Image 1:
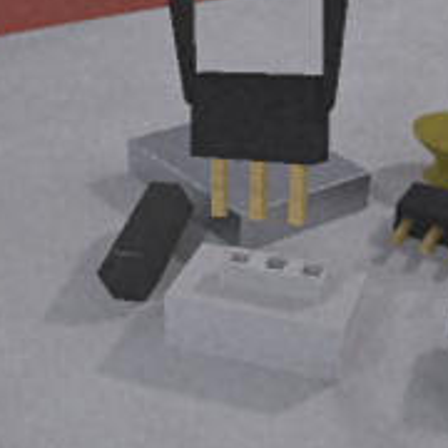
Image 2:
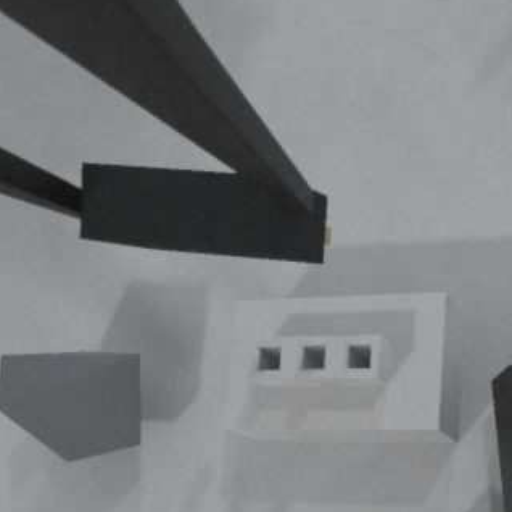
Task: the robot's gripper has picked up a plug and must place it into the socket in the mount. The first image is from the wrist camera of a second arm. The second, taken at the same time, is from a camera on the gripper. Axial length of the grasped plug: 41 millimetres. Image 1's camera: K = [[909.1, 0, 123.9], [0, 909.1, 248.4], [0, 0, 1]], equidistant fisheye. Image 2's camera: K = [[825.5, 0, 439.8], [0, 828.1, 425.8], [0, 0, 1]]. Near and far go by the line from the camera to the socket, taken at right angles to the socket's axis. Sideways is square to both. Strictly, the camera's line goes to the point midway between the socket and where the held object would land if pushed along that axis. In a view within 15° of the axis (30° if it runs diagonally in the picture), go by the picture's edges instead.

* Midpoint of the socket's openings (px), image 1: (275, 262)
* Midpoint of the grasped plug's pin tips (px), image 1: (257, 219)
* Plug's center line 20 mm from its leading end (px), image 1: (259, 149)
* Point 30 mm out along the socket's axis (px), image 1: (278, 177)
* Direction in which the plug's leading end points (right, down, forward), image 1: [0.00, 0.98, 0.21]
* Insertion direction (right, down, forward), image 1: [0.05, 0.86, 0.51]
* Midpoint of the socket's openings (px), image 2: (312, 356)
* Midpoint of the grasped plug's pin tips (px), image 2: (270, 232)
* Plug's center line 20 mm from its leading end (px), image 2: (231, 221)
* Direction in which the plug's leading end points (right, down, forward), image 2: [0.18, -0.13, 0.97]
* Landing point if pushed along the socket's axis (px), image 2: (319, 274)
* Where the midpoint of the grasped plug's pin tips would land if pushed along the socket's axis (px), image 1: (254, 297)
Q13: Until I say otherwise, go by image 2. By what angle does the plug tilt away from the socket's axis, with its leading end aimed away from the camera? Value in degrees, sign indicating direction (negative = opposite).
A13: +15
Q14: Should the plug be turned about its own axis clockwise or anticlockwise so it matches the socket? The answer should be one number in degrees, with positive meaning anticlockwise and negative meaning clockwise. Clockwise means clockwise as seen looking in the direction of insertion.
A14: +6
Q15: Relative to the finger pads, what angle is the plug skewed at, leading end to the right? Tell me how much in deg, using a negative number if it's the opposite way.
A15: -1
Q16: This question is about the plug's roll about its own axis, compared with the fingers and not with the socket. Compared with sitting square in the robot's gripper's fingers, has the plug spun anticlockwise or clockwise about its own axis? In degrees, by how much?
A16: 6 degrees clockwise
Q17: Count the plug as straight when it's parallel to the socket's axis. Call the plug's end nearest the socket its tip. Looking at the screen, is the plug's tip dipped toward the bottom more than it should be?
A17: No
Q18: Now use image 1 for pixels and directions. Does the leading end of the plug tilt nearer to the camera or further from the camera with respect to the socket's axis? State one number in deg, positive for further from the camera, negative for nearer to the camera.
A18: -19
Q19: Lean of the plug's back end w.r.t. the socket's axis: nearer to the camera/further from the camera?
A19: Further
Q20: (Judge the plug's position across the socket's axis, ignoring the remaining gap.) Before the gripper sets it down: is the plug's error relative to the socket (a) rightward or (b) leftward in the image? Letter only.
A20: b
